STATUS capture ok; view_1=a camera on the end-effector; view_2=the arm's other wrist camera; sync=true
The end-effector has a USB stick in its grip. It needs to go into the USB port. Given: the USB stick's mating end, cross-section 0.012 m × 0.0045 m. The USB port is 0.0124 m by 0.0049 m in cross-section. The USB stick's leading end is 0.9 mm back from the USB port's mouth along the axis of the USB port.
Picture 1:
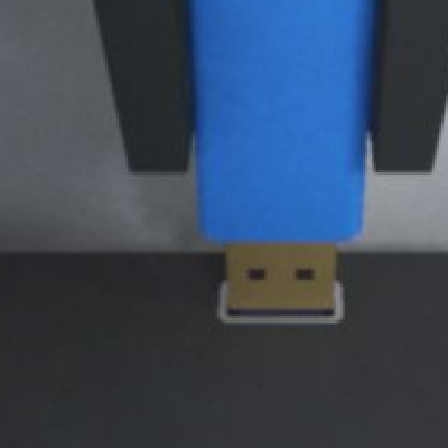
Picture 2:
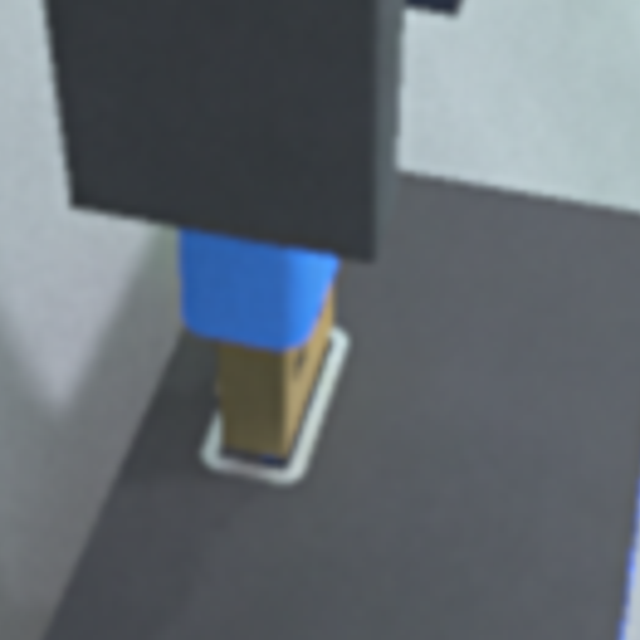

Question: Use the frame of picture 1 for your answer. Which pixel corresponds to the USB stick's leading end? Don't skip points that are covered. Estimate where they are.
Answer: (280, 295)
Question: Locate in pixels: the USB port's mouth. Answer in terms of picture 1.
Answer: (280, 301)
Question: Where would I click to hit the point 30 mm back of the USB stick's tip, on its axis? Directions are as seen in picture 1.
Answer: (281, 81)
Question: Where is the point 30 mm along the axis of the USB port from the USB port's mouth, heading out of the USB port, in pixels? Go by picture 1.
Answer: (281, 88)
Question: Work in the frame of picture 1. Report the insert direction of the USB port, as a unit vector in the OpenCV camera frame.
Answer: [-0.01, 0.83, 0.56]
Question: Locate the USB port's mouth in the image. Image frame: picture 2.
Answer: (277, 395)
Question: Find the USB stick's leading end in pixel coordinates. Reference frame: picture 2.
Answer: (277, 386)
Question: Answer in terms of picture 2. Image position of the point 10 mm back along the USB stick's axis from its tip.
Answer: (277, 275)
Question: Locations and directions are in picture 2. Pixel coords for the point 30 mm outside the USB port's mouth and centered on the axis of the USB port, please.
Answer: (276, 29)
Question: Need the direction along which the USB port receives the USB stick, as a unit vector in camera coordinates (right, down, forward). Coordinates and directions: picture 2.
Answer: [-0.01, 0.83, 0.56]
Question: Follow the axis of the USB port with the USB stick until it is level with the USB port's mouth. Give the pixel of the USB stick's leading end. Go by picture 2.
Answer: (277, 395)
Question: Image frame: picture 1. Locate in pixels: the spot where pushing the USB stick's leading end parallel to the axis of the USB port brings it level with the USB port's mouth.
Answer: (280, 301)
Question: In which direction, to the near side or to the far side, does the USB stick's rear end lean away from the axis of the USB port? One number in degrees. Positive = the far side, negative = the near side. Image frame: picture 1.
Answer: 0.0
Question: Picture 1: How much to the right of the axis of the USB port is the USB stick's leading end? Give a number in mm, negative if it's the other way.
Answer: 0.0
